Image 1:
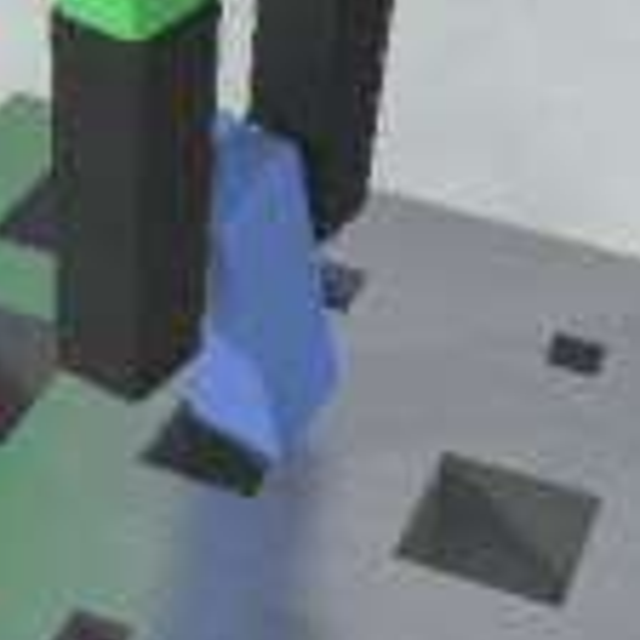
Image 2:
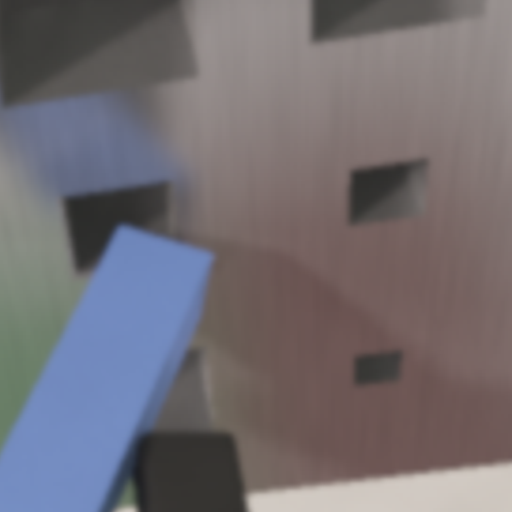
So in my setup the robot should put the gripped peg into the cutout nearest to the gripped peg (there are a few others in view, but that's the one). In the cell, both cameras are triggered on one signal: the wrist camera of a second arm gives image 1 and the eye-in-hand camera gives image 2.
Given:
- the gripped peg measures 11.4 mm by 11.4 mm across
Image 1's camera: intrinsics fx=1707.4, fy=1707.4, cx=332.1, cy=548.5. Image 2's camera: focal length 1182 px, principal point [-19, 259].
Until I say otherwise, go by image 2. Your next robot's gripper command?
Swing the gripped peg's back end 26° right, pivoting on its tip. Roll it 11° counterclockwise, as seen from its back end. Move the gripped peg 4 mm left and 4 mm closer to the camera. Then guide it straight in.
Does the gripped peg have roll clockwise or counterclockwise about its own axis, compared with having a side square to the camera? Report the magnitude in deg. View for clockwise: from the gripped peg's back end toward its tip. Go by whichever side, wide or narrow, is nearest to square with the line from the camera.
Counterclockwise, 11°
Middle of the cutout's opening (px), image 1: [220, 440]
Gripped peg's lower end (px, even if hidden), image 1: [267, 400]
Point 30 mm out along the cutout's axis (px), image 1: [229, 207]
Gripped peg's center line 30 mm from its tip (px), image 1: [228, 257]
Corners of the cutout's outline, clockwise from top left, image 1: [190, 389], [297, 422], [253, 494], [141, 460]
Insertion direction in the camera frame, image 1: [-0.07, 0.71, 0.70]
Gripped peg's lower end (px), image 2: [162, 267]
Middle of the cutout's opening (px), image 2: [121, 231]
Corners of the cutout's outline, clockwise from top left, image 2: [61, 200], [169, 183], [177, 262], [75, 276]
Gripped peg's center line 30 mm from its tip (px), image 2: [72, 458]
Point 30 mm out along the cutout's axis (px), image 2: [148, 423]
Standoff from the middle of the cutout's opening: 4 mm
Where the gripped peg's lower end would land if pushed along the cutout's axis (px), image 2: [159, 247]
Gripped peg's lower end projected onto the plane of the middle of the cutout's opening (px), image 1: [266, 425]
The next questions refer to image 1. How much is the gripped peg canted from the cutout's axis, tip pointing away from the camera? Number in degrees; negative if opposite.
24
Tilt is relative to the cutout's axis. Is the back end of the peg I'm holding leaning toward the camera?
Yes.
